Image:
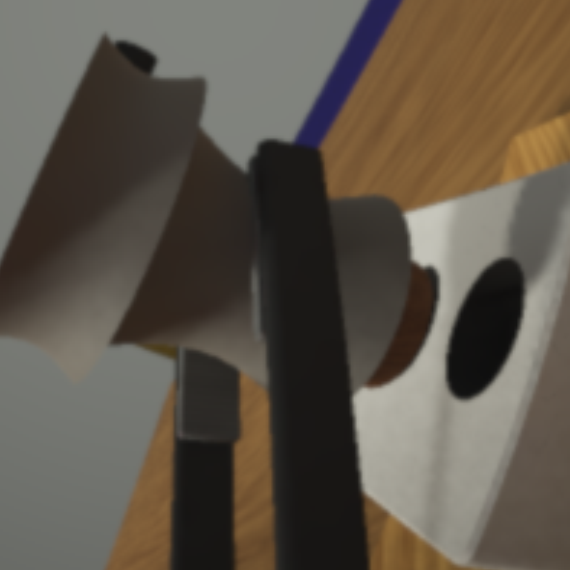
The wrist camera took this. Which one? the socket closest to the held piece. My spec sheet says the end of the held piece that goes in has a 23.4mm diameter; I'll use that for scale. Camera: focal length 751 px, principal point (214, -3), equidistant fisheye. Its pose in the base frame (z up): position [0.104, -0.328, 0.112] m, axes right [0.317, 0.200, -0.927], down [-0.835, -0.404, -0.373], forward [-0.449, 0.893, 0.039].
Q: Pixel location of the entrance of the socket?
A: (483, 328)
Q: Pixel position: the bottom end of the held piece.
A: (393, 325)
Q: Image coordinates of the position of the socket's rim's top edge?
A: (507, 256)
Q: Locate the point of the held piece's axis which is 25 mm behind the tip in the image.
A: (262, 279)
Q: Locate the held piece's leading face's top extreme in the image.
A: (416, 265)
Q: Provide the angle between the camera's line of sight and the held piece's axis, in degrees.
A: 62
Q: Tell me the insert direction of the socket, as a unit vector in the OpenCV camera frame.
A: [0.93, 0.37, -0.04]
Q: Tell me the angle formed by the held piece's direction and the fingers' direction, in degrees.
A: 100
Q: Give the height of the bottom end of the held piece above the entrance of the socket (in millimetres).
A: 15.7
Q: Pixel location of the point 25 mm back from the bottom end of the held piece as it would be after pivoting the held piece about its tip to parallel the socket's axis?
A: (257, 278)
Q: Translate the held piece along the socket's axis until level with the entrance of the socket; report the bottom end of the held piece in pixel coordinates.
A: (472, 349)
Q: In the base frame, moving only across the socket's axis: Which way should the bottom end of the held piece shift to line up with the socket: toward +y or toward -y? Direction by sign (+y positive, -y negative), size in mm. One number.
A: 2.1
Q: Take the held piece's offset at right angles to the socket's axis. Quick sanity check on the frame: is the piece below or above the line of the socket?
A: Below
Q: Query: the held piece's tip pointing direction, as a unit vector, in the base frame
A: [-0.11, 0.10, -0.99]
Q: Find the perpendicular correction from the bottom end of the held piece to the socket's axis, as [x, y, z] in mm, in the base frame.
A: [3.8, 2.1, 0.0]
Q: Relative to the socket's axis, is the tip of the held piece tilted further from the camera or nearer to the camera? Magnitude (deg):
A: 8° further
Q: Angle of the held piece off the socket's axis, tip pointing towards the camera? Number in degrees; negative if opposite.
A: -8
